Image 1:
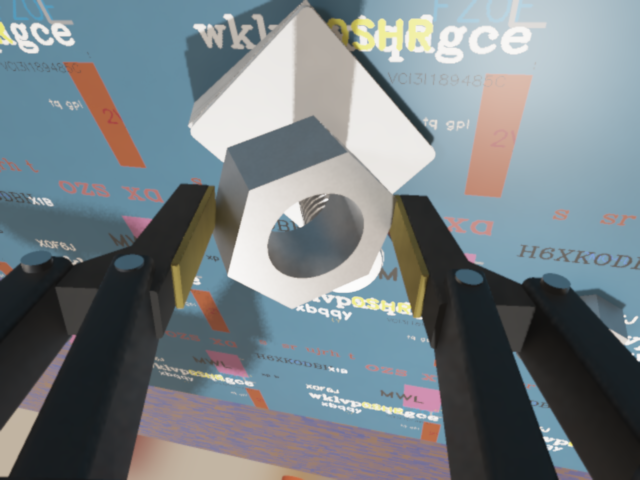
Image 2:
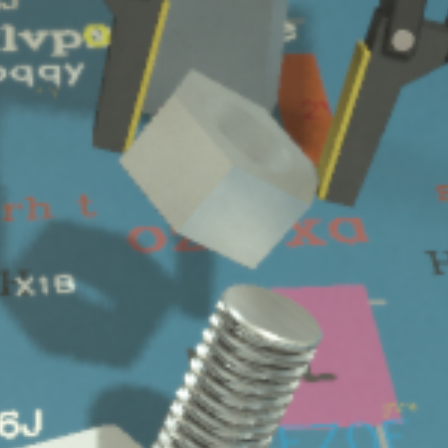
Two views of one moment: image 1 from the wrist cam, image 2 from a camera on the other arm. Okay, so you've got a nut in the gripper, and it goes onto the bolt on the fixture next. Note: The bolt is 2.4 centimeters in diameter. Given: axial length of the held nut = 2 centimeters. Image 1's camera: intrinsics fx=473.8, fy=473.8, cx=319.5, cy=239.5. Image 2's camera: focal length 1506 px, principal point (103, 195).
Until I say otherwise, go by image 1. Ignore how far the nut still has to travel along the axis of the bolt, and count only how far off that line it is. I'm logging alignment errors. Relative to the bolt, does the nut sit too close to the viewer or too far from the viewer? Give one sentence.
It sits too close to the viewer.

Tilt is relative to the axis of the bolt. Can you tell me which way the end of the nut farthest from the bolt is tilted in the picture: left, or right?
Right

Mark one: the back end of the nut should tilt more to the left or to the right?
left

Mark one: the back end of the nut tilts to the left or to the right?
right

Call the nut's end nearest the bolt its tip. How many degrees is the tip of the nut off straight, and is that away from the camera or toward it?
9°, toward the camera

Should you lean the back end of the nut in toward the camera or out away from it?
toward

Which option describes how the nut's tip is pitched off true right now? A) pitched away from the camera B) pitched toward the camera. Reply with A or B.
B

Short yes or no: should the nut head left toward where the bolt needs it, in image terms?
No

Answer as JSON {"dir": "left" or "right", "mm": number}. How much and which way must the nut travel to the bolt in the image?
{"dir": "right", "mm": 12}
